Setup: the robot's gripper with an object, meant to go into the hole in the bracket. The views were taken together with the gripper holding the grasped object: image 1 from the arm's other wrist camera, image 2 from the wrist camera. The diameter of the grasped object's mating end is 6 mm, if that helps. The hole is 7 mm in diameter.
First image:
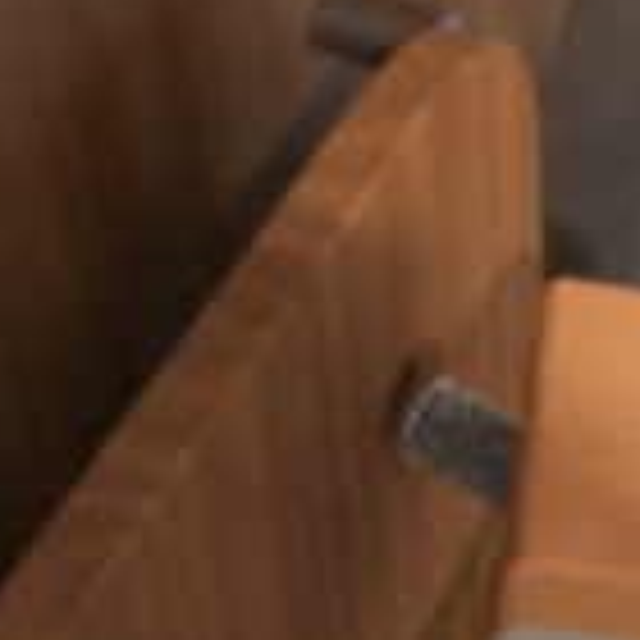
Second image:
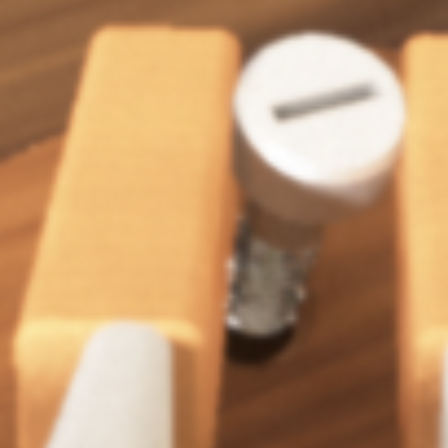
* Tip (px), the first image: (421, 415)
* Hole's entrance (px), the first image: (409, 409)
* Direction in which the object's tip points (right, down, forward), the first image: [-0.87, -0.46, 0.19]
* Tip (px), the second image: (255, 298)
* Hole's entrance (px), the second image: (249, 310)
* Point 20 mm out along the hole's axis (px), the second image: (248, 132)
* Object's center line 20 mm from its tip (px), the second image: (315, 132)
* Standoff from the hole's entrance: 0.7 mm
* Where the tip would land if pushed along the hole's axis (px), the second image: (255, 304)
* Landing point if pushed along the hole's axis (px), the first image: (411, 411)

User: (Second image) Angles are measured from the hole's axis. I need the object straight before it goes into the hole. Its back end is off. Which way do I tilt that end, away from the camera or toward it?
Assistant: Away from the camera.

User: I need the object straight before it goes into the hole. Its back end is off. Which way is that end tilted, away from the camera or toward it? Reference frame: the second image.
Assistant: Toward the camera.

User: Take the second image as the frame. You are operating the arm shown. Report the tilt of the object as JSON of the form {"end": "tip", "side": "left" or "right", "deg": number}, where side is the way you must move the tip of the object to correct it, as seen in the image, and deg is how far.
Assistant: {"end": "tip", "side": "right", "deg": 11.3}

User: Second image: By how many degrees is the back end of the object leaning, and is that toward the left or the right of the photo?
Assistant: 11.3°, toward the right.
